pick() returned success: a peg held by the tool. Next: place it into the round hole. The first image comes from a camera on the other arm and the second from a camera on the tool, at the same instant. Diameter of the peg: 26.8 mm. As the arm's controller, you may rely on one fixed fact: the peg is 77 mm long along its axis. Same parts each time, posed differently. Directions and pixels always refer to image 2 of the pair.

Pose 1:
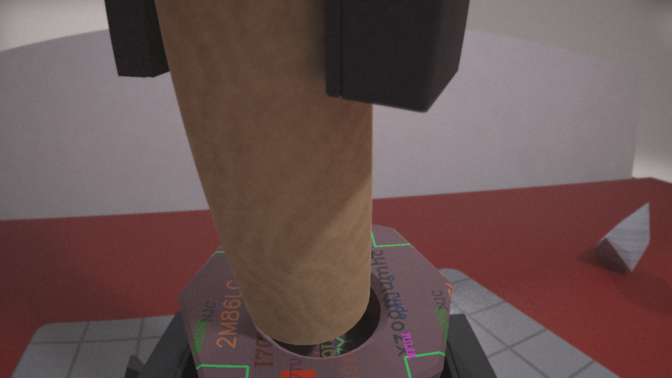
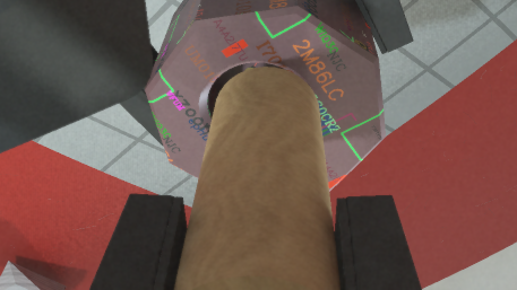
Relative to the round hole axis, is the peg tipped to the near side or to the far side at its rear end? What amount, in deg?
8 degrees to the near side
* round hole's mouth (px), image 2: (257, 110)
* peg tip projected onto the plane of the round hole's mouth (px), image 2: (267, 107)

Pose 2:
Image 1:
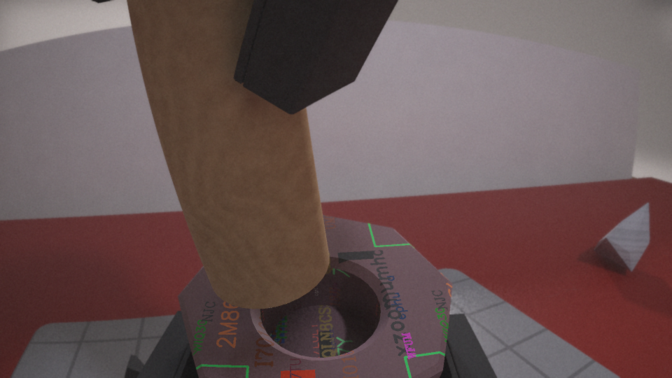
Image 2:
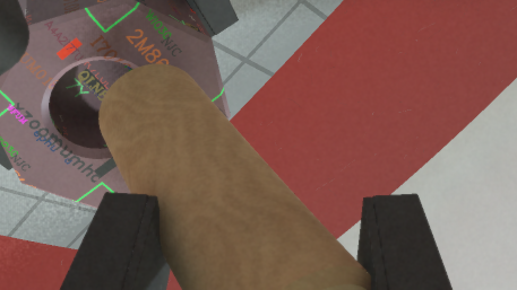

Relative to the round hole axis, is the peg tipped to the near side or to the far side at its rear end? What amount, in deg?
0 degrees
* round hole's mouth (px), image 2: (101, 110)
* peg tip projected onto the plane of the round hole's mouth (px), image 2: (145, 98)

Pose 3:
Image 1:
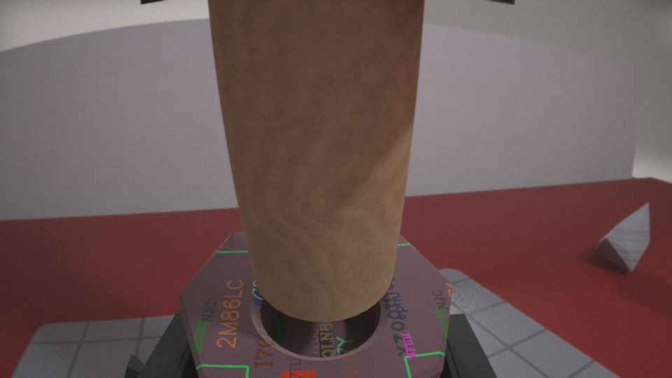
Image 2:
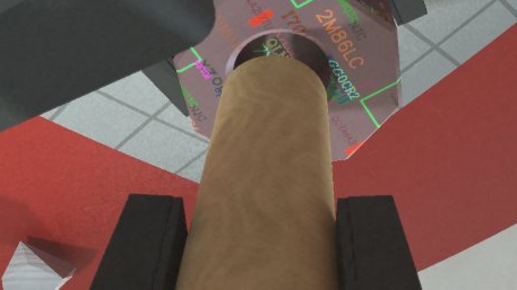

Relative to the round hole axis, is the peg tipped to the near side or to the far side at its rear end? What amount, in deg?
5 degrees to the near side
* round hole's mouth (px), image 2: (281, 78)
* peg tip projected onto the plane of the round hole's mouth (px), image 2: (274, 73)

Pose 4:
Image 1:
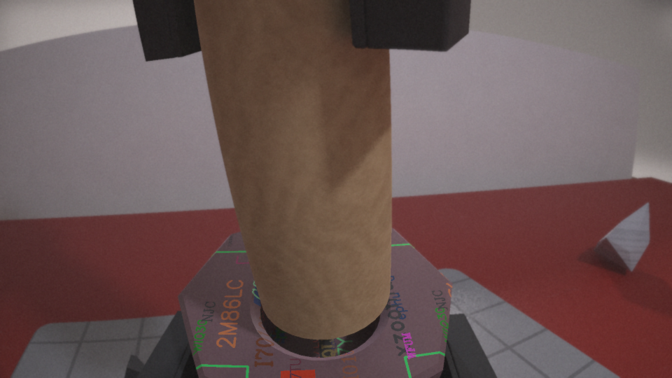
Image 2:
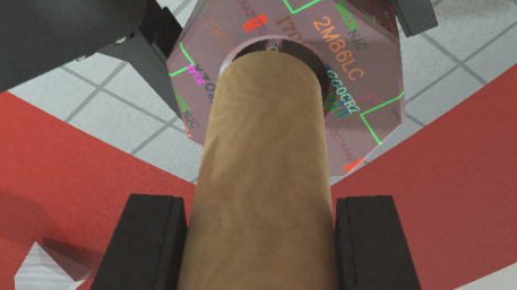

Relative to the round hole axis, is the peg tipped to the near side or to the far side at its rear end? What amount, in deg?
2 degrees to the near side
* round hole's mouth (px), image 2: (277, 87)
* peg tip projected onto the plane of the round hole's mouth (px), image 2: (270, 84)

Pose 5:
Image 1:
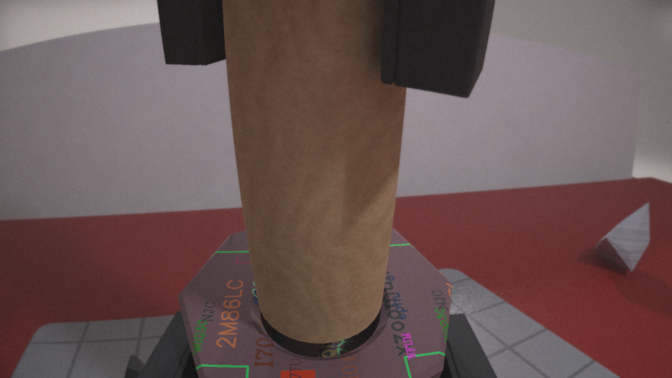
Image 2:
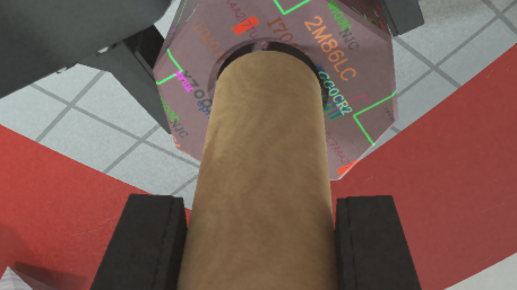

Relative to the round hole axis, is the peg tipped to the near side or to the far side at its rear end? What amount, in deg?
0 degrees
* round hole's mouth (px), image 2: (268, 91)
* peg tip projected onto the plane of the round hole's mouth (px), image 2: (268, 91)
